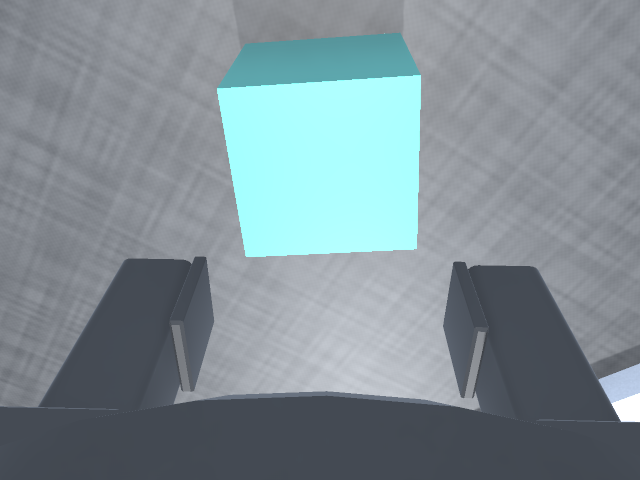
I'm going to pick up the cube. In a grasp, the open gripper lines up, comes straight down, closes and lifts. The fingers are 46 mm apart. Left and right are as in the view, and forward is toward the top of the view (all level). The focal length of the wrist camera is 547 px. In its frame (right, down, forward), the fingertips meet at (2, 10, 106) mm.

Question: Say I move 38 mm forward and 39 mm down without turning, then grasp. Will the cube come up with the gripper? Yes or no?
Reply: Yes

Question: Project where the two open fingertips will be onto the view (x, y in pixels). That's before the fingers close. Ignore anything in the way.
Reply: (225, 43) and (436, 46)
